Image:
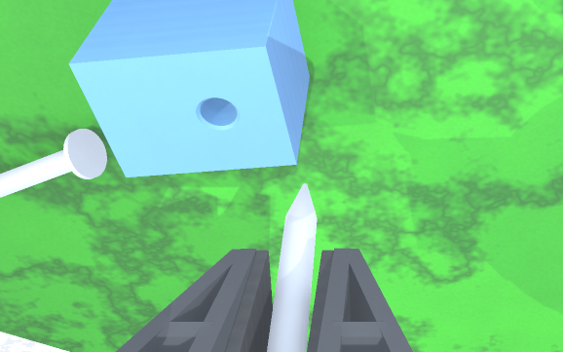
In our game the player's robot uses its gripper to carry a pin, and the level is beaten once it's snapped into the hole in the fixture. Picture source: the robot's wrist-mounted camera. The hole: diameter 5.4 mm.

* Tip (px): [305, 185]
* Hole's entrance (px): [217, 114]
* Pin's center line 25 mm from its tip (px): [288, 335]
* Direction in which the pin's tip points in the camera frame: [-0.02, -0.55, 0.84]
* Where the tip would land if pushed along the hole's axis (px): [307, 168]
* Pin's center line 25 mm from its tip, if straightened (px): [284, 342]

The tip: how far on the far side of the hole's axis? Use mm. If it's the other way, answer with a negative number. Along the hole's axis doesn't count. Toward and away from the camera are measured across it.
8

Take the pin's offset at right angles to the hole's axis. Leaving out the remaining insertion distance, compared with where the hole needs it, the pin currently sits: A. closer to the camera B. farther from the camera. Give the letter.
B

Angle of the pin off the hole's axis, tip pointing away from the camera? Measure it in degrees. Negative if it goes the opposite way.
3.3

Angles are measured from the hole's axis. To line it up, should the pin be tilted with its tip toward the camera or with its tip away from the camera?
Tilt it 3.3° with its tip toward the camera.

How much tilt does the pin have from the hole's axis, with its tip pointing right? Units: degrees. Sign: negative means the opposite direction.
-0.4
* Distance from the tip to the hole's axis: 17 mm
